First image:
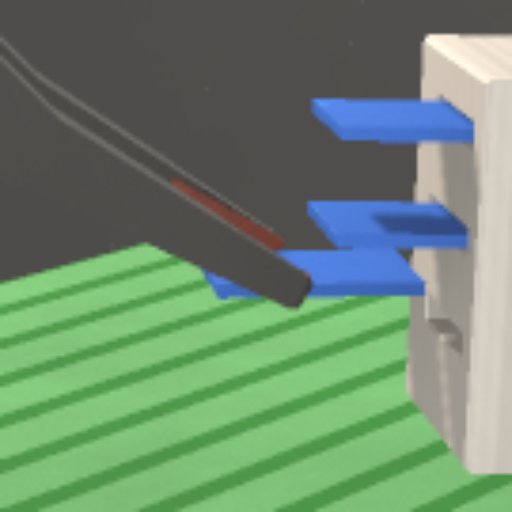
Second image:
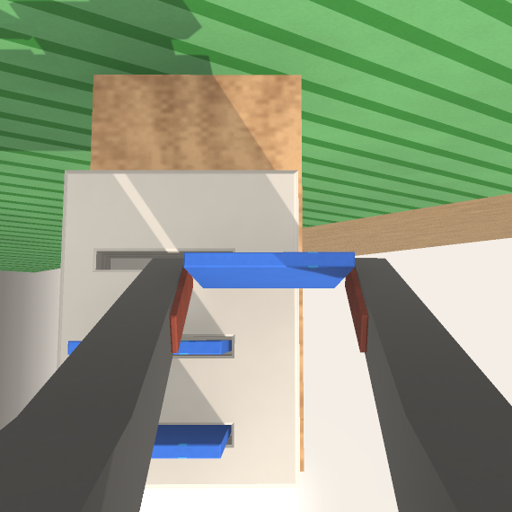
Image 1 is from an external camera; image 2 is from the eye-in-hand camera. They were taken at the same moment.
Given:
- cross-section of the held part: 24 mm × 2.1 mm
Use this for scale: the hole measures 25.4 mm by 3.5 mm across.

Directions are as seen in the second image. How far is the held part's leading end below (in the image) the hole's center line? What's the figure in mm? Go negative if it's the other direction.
4
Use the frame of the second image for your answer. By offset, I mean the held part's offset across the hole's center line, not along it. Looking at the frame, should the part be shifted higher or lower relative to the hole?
Higher
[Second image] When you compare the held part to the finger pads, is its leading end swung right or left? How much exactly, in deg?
left, 0.1 degrees
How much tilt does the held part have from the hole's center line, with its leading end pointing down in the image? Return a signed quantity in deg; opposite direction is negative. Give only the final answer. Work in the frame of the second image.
1.5
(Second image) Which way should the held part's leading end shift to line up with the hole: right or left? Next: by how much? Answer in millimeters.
left, 19 mm
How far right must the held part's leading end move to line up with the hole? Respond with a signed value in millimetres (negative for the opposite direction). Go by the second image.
-19
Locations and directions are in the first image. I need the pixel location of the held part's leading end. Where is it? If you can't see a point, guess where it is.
(410, 271)
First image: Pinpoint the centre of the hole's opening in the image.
(442, 327)
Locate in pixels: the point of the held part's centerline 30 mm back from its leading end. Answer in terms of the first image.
(219, 274)
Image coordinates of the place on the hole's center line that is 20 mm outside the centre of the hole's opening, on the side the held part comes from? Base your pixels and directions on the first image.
(311, 326)
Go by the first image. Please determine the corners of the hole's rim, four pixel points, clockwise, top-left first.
(426, 297), (462, 336), (460, 359), (424, 319)
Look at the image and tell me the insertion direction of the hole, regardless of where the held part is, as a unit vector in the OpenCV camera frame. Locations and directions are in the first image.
[1.00, 0.01, 0.09]
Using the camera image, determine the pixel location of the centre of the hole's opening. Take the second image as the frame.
(164, 260)
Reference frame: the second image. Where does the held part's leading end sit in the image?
(268, 282)
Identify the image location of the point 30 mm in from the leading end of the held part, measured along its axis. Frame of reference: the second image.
(269, 261)
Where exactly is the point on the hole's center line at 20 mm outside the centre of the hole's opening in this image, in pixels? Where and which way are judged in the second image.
(146, 246)
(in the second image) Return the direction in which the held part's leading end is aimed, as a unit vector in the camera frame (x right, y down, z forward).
[-0.01, 0.17, 0.99]
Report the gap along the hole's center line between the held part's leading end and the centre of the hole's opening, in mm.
1 mm
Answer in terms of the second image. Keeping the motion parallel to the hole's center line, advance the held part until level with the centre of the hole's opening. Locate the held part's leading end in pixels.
(268, 283)
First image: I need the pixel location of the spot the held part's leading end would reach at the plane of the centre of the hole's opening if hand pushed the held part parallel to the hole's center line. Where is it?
(418, 271)
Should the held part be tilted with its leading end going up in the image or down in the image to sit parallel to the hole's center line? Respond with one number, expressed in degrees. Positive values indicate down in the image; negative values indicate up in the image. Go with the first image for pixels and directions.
1.4
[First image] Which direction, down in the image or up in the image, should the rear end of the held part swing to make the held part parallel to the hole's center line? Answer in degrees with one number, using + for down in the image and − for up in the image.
-1.4
